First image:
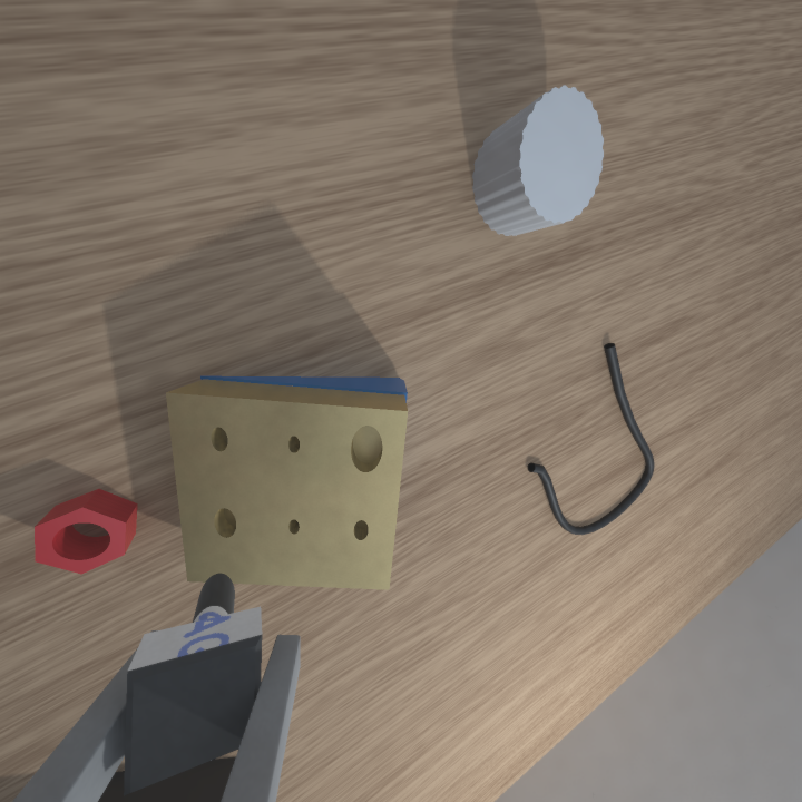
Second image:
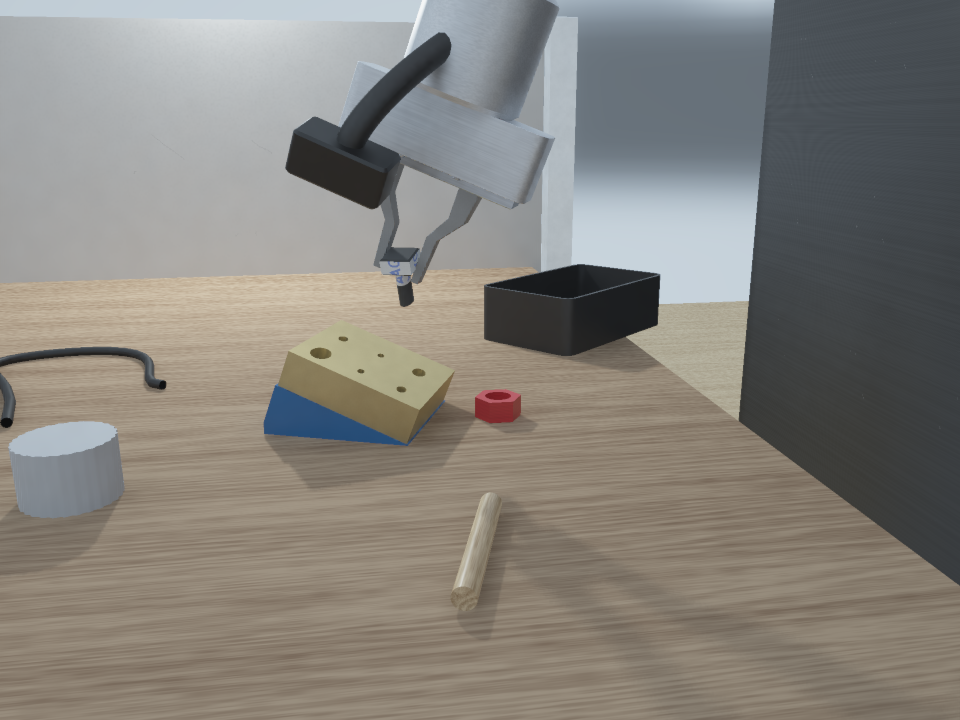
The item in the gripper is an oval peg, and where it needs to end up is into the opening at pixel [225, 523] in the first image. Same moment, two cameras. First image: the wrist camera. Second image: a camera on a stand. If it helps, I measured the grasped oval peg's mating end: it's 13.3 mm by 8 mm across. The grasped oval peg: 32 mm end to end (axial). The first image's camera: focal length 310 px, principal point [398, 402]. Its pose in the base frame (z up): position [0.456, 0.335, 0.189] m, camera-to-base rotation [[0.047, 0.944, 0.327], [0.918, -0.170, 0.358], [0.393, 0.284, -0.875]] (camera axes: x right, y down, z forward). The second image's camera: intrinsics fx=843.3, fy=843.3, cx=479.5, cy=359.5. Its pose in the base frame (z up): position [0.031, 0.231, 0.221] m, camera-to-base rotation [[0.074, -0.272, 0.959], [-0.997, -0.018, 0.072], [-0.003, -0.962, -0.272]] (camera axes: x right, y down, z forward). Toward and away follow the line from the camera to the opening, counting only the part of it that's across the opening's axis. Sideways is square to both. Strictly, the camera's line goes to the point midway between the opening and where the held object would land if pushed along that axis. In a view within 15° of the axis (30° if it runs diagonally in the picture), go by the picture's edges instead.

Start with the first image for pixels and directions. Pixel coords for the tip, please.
[217, 599]
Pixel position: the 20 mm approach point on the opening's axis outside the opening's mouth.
[195, 562]
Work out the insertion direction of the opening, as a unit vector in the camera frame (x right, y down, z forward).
[-0.04, -0.27, 0.96]
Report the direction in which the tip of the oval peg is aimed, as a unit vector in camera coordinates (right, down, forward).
[-0.43, 0.00, 0.90]
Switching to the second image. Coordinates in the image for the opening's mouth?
[418, 372]
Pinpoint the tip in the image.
[407, 301]
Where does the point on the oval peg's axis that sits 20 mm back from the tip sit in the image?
[402, 271]
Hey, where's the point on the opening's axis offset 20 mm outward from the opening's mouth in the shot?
[429, 344]
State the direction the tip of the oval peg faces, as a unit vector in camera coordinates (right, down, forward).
[0.09, 0.85, 0.52]
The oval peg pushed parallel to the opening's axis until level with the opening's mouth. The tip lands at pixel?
[384, 364]
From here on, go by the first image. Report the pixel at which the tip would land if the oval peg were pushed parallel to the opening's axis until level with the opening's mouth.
[276, 500]
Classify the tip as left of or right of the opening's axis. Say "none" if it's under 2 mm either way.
right
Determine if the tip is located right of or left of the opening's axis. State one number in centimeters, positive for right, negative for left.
1.1
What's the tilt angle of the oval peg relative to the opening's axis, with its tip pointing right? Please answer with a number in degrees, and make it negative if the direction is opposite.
-10
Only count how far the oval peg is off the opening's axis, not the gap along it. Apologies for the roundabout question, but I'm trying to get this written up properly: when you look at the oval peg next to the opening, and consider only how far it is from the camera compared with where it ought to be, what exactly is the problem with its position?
It's too close to the camera
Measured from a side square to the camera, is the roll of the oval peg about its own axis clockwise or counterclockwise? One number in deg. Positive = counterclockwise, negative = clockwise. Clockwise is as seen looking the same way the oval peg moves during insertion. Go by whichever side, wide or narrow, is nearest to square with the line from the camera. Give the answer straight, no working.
7
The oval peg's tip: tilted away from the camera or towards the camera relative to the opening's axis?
away
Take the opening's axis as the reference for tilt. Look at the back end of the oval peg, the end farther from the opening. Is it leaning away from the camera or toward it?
Toward it
